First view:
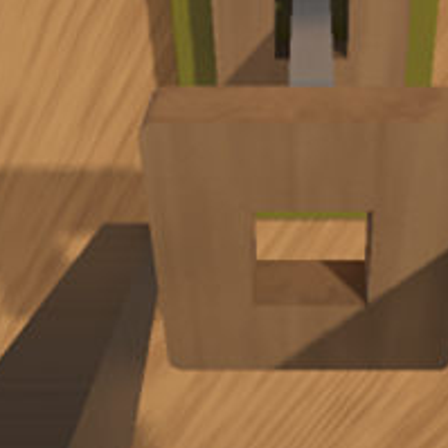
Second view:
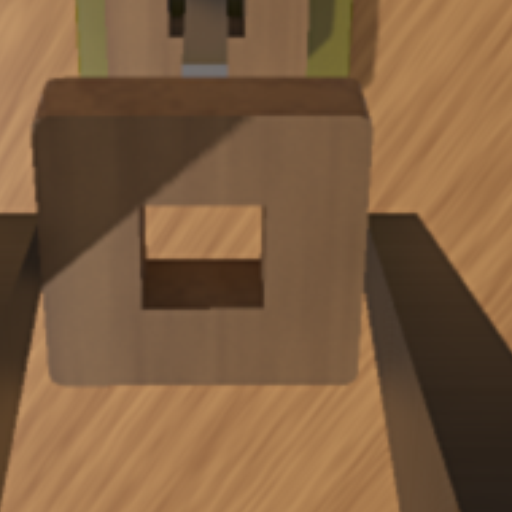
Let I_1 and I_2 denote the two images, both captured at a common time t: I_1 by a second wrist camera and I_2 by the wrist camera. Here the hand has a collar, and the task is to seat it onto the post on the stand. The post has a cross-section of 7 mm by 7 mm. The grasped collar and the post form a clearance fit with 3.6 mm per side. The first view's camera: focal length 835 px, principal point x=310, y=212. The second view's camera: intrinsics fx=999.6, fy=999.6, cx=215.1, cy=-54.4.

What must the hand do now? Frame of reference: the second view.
It's lined up and straight, so push it straight on.
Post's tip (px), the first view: x=311, y=101
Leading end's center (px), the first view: x=310, y=216
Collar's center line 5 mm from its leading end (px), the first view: x=310, y=239
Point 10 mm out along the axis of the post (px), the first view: x=311, y=132
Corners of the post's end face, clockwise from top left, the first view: x=288, y=81, x=333, y=81, x=333, y=120, x=289, y=120
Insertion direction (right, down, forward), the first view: [0.00, -0.58, 0.82]
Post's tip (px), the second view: x=205, y=85
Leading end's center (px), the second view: x=203, y=210
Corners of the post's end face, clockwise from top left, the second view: x=181, y=65, x=228, y=65, x=228, y=106, x=182, y=106
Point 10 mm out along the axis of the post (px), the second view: x=204, y=119
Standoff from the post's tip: 31.6 mm
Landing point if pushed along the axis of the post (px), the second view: x=205, y=85
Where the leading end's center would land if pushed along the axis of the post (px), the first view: x=310, y=101
